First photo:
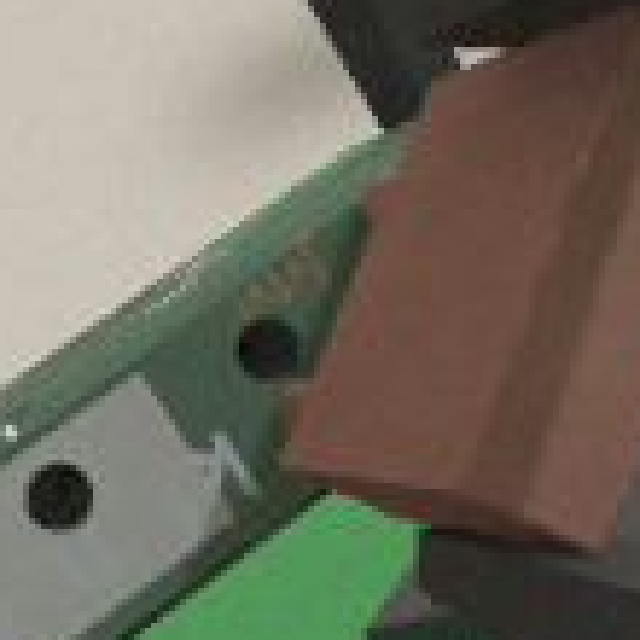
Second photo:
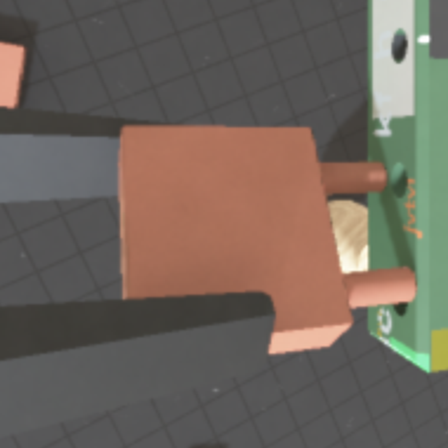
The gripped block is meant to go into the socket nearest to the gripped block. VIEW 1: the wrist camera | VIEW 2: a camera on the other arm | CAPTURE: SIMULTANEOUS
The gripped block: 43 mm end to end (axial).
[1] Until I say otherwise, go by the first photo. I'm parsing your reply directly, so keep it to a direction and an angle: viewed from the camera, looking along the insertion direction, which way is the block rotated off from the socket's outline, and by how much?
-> counterclockwise 33°

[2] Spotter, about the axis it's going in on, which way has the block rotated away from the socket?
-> Counterclockwise

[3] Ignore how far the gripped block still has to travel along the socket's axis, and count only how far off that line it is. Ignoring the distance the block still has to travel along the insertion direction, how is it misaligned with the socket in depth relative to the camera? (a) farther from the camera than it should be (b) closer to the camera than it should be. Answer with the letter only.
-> b

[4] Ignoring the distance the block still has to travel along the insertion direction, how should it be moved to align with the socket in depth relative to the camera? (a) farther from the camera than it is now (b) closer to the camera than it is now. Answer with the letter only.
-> a

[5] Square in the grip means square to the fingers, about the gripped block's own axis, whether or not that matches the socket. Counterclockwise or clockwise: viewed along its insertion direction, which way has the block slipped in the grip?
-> It has slipped clockwise in the grip.

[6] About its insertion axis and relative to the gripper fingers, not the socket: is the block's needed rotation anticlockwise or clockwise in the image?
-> anticlockwise

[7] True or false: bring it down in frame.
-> False
